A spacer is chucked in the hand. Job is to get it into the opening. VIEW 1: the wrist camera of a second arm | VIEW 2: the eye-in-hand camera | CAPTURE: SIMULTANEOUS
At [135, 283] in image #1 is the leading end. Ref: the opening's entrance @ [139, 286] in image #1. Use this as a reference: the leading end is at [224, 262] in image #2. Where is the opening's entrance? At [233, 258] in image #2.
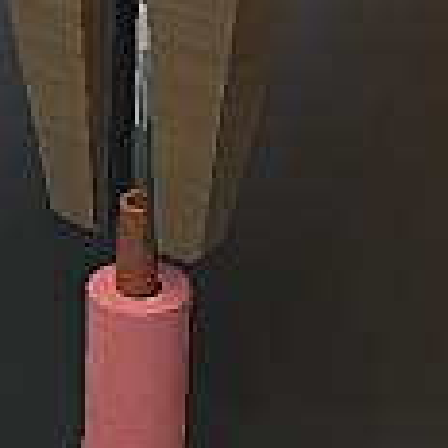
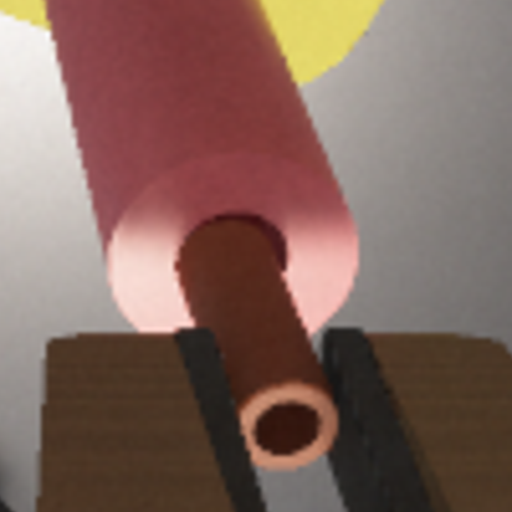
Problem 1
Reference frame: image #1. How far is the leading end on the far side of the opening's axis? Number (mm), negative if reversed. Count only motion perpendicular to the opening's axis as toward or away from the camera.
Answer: 0.3
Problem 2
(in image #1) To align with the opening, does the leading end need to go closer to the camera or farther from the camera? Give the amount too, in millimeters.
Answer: 0.3 mm closer
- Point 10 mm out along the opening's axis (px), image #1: [141, 228]
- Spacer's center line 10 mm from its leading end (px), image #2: [265, 372]
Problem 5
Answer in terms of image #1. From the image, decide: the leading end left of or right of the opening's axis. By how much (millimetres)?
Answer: 0.5 mm left
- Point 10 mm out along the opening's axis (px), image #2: [267, 363]
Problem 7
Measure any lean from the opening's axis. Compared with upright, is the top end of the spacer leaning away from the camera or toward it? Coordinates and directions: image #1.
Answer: toward
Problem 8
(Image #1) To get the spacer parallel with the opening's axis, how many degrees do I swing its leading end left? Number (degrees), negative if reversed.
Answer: -1
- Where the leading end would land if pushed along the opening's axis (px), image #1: [135, 285]
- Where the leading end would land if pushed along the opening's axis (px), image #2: [223, 258]
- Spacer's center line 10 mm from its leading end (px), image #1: [139, 227]
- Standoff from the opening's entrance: 0.3 mm
